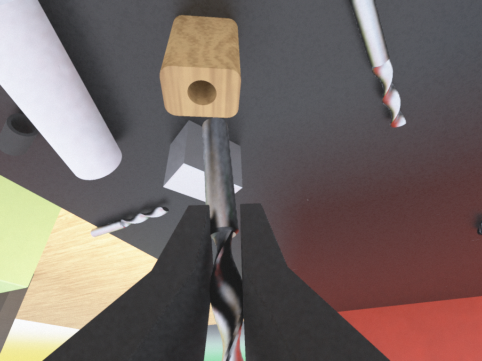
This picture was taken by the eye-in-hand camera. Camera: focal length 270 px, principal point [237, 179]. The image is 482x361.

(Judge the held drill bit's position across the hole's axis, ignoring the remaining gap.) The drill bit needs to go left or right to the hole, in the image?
Left
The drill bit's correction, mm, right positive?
-5.6 mm
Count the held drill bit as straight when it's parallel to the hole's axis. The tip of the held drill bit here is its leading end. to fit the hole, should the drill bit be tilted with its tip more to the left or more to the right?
right
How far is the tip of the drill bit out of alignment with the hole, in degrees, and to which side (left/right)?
5 degrees, left
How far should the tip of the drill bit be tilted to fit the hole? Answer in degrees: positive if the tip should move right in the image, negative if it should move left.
+5°
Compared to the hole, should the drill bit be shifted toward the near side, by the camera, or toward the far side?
Toward the near side, 2.2 mm.
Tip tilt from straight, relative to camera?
6° toward the camera.
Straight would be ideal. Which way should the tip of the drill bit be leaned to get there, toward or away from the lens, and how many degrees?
Away from the lens, 6°
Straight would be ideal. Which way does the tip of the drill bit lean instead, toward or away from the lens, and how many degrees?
Toward the lens, 6°
